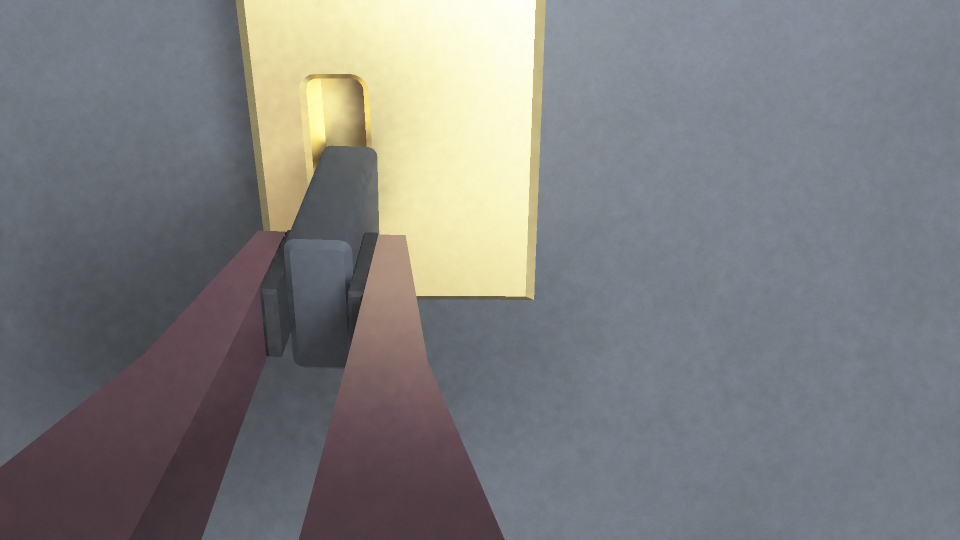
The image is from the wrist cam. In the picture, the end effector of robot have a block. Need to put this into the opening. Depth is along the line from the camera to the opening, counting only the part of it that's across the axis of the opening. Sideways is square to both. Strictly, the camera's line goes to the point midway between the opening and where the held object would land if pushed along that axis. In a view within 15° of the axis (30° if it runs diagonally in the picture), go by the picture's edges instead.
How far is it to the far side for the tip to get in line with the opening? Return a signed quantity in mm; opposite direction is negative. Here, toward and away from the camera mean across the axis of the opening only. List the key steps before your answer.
Tip at [352, 201], opening at [337, 140]
Gap along the axis ≈ 9.7 mm
Pushed straight in, it lands at [359, 179]
Its miss has a component of 28.1 px to the far side
Scale that way ≈ 5.4 px/mm
Offset = 28.1 / 5.4 = 5.2 mm
=> -5.2
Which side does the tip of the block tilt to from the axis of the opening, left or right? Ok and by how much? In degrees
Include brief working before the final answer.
Tip at [352, 201]
30 mm back along its center line: [324, 298]
If it were straight, that would be at [323, 290]
The difference has a component of 3.0 px right
At about 7.55 px/mm, that's 3.0 / 7.55 = 0.4 mm
Its back end leans asin(0.4 / 30) = 1° that way, so its tip points left
=> Left, 1°
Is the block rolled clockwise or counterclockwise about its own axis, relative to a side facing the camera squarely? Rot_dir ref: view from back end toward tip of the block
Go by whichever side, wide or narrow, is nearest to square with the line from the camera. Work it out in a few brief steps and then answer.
Across its tip, its midline runs from [331, 201] to [373, 202]
Square to the camera, that would run from [332, 195] to [372, 207]
So it's rolled about 17° counterclockwise
=> Counterclockwise
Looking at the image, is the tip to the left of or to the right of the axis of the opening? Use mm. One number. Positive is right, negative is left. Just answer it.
5.8
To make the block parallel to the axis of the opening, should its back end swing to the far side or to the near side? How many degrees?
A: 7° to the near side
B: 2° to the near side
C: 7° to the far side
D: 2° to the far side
B
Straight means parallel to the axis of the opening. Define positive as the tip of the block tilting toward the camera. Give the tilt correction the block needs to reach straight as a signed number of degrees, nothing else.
-2
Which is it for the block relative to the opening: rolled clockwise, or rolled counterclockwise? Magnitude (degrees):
Clockwise, 2°
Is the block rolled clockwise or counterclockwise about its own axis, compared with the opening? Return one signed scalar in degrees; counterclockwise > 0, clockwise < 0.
-2
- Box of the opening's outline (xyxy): [304, 79, 368, 198]
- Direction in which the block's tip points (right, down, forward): [0.00, -0.50, 0.87]
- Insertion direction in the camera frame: [0.00, -0.46, 0.89]
